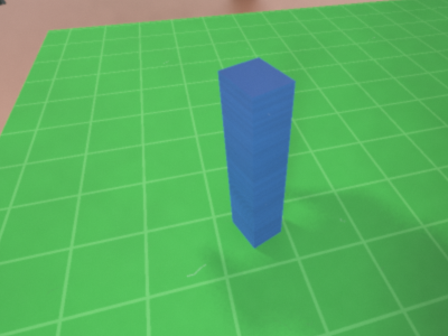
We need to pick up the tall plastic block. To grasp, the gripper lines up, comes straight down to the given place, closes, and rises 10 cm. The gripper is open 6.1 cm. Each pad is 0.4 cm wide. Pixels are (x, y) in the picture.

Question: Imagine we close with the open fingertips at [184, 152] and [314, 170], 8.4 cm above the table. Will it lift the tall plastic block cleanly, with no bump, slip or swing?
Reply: No.
